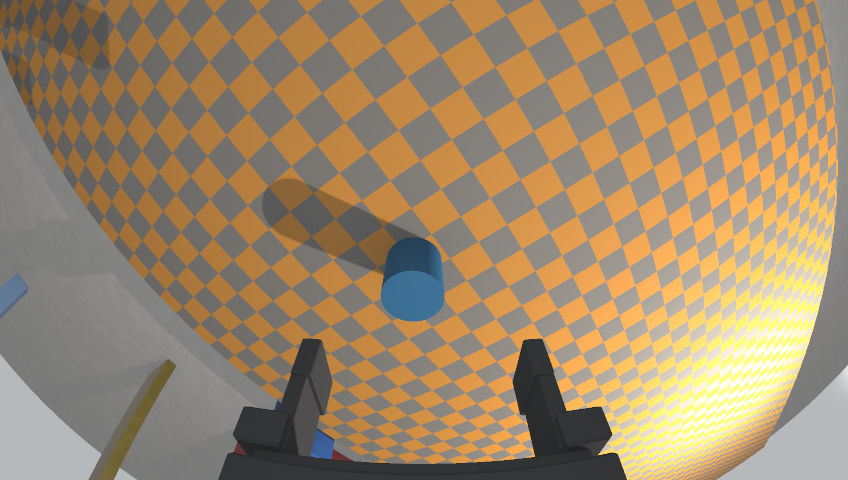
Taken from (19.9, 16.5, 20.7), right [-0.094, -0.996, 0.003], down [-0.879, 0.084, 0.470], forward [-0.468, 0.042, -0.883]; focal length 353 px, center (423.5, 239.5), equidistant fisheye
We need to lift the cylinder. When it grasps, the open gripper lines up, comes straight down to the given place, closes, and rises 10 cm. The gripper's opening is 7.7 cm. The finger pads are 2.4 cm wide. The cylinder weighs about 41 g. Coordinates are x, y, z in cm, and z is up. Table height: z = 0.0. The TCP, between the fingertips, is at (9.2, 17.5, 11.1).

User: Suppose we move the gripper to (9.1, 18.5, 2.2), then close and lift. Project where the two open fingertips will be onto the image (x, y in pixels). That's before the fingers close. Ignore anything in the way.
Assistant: (344, 255) and (470, 255)

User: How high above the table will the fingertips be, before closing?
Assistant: 2.2 cm

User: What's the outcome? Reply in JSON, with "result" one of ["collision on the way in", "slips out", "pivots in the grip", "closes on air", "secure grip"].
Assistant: {"result": "secure grip"}

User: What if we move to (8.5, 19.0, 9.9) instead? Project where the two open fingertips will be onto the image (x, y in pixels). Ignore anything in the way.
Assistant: (307, 354) and (478, 357)

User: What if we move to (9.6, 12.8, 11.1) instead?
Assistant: (442, 351) and (620, 339)
